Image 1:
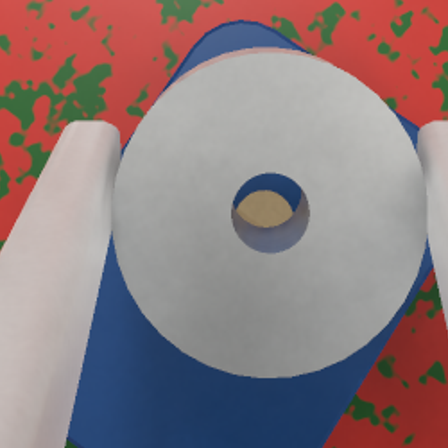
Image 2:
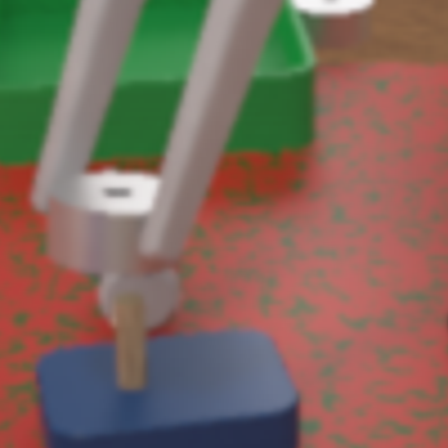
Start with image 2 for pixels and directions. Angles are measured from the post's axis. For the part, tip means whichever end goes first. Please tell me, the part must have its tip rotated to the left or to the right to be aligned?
To the right.

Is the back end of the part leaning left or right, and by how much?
Right, 5°

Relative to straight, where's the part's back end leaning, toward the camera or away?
It's leaning away from the camera.

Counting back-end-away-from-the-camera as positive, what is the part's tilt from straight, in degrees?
7 degrees

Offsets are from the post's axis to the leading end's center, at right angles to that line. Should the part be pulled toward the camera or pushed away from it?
pushed

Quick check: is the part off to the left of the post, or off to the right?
It's off to the left.

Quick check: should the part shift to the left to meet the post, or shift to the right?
It should shift to the right.
